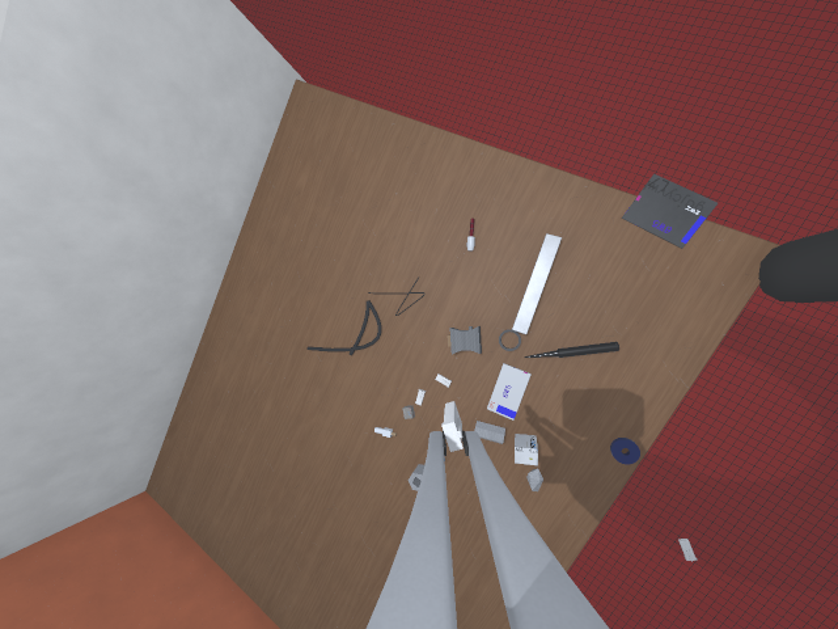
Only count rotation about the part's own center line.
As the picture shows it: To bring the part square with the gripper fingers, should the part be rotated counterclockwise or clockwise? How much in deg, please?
Clockwise, 17 degrees
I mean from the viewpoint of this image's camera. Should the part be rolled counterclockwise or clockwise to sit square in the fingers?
Clockwise
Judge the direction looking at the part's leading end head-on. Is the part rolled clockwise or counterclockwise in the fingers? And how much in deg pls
Clockwise, 17 degrees
